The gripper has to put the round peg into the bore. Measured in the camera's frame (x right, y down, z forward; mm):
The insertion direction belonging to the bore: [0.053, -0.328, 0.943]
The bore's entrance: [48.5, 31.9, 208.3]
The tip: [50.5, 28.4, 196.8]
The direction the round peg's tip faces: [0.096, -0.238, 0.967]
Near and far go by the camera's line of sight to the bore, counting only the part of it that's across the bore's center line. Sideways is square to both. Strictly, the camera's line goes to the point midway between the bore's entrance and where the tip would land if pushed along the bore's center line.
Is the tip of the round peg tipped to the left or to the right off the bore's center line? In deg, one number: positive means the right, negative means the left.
0
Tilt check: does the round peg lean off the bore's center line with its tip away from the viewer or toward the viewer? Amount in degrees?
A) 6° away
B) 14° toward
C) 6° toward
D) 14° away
A
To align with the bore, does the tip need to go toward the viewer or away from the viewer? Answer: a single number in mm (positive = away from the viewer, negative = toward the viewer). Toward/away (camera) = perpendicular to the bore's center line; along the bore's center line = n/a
6
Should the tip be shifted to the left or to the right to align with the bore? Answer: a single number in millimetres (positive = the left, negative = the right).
5
